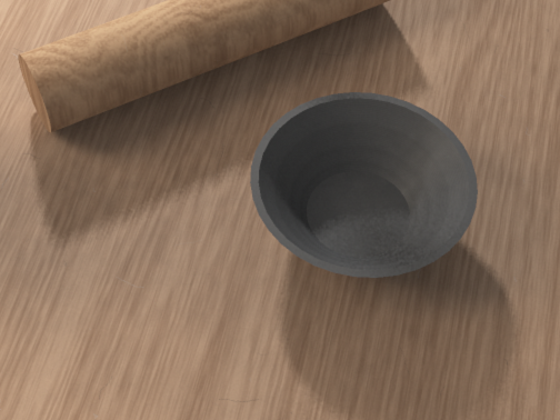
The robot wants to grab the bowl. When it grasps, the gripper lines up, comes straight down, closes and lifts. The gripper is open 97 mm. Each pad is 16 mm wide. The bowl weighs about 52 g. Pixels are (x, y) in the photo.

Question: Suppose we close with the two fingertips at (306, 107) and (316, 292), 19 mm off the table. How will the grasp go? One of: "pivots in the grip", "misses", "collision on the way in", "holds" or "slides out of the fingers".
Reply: holds
